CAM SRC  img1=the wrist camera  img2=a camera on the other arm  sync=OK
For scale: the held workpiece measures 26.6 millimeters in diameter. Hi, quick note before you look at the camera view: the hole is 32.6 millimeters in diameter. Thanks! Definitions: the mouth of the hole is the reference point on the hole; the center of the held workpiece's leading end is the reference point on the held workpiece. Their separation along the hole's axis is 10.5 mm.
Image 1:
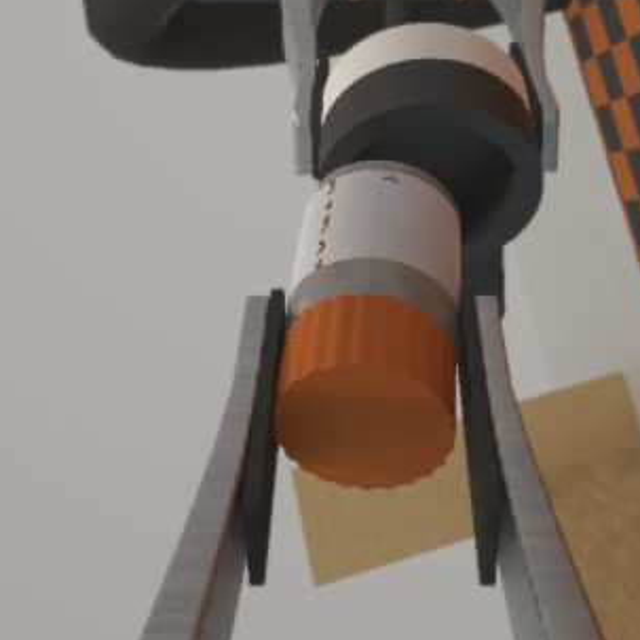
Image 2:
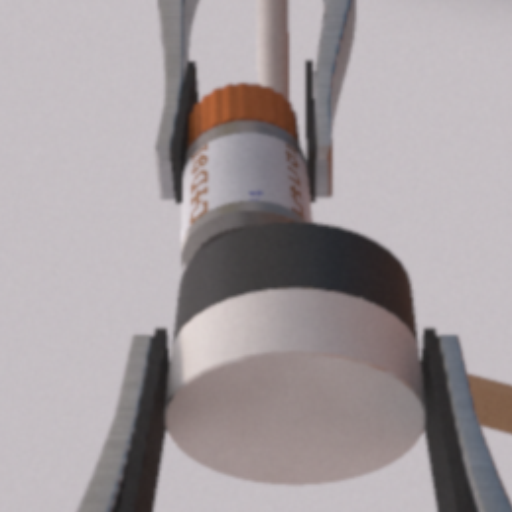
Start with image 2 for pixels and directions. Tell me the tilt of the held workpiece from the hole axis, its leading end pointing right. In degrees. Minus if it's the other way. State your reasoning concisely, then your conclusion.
Leading end at [249, 266]
30 mm back along its center line: [244, 160]
If it were straight, that would be at [254, 152]
The difference has a component of 10.0 px left
At about 4.54 px/mm, that's 10.0 / 4.54 = 2.2 mm
Its back end leans asin(2.2 / 30) = 4° that way, so its leading end points right
=> 4

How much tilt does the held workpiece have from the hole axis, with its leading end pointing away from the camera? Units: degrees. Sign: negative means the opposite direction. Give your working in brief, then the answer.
Leading end at [249, 266]
30 mm back along its center line: [244, 160]
If it were straight, that would be at [254, 152]
The difference has a component of 7.5 px away from the camera
At about 3.12 px/mm, that's 7.5 / 3.12 = 2.4 mm
Its back end leans asin(2.4 / 30) = 5° that way, so its leading end points towards the camera
=> -5

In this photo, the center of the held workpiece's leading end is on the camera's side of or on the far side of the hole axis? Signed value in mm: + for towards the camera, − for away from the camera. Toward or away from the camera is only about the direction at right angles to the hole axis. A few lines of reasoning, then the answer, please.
Leading end at [249, 266], hole at [295, 296]
Gap along the axis ≈ 10.5 mm
Pushed straight in, it lands at [247, 314]
Its miss has a component of 18.3 px away from the camera
Scale that way ≈ 3.2 px/mm
Offset = 18.3 / 3.2 = 5.7 mm
=> -5.7

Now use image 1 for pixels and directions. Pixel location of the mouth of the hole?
[430, 190]

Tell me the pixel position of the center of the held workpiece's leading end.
[383, 212]

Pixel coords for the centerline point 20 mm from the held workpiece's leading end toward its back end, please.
[374, 303]

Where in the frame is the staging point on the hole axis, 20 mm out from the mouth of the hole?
[436, 278]

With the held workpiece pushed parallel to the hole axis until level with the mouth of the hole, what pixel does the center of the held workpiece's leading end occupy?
[382, 169]

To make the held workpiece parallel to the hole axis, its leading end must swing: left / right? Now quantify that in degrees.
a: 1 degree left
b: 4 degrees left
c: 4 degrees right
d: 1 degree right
b
